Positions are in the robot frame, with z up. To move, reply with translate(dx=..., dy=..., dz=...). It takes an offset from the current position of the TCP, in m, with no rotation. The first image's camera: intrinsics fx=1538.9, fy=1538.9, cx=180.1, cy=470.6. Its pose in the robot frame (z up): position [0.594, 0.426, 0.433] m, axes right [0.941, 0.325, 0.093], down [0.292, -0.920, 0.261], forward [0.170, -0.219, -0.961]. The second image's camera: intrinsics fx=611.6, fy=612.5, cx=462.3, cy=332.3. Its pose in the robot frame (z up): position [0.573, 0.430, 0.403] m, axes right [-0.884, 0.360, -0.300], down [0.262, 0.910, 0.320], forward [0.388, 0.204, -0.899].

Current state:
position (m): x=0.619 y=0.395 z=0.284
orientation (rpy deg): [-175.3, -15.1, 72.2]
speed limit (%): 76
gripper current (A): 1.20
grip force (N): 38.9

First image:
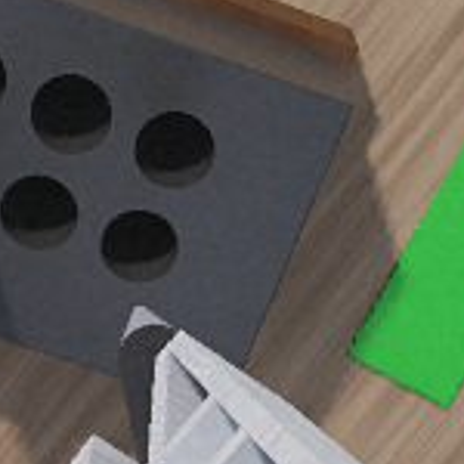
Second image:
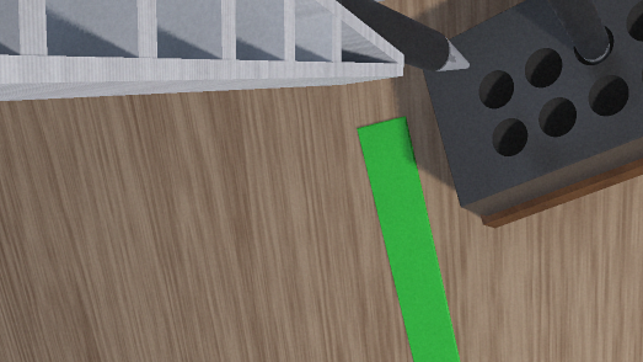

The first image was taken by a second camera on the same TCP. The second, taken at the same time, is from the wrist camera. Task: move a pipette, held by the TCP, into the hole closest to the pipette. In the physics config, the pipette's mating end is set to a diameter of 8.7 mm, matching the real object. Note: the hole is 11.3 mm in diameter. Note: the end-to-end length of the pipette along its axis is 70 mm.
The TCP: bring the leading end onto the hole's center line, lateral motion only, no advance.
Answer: translate(dx=-0.001, dy=0.000, dz=0.000)
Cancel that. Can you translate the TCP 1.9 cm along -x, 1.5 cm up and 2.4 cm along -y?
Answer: translate(dx=-0.019, dy=-0.024, dz=0.015)
